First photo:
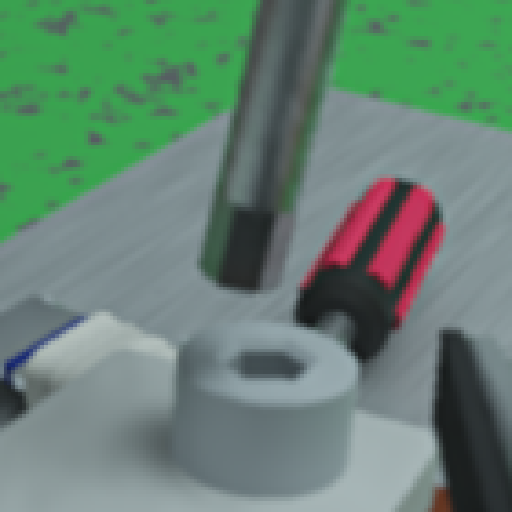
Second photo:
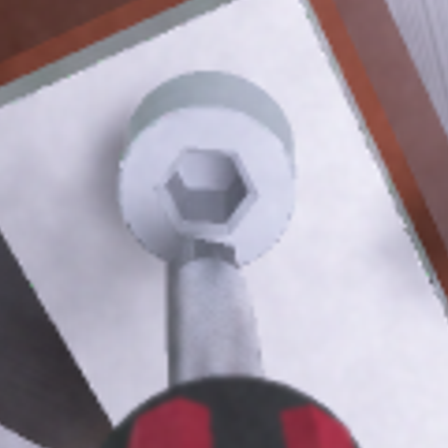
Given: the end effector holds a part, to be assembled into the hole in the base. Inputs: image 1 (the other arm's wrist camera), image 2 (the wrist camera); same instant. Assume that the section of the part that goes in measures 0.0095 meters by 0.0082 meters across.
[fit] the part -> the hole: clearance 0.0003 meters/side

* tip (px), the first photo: x=237, y=281
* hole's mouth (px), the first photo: x=267, y=358
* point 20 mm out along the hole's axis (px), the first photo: x=280, y=198
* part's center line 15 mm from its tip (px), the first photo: x=267, y=155
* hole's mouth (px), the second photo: x=206, y=192
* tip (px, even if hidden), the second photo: x=205, y=274
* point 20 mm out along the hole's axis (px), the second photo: x=202, y=263
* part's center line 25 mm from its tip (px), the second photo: x=212, y=342
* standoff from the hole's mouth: 11.0 mm
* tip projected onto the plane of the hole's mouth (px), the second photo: x=207, y=234
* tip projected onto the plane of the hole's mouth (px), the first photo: x=231, y=370

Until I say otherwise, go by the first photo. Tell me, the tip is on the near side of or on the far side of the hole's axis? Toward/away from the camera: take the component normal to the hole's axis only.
near side

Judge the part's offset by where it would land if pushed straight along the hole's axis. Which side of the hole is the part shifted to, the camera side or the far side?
The camera side, 3.7 mm.

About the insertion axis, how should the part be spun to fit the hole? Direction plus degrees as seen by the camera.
CCW 7°

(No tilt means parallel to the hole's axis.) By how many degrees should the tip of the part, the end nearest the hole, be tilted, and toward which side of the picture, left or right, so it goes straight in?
9° to the right

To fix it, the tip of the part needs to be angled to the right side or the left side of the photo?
It needs to be angled to the right side.

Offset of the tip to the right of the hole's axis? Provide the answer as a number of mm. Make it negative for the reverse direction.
-4.0

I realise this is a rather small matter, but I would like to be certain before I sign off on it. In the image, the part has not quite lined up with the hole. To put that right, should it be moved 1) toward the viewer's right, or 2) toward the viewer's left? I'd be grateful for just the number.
1

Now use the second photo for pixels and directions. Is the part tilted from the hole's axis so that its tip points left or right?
left

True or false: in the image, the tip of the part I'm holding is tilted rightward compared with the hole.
False

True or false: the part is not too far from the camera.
False

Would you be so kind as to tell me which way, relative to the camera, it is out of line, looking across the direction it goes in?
Away from the camera

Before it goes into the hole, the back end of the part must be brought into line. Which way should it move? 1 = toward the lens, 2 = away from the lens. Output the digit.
2

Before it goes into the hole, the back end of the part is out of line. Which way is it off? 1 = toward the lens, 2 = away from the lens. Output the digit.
1

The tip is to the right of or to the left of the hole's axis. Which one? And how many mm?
right, 0.4 mm
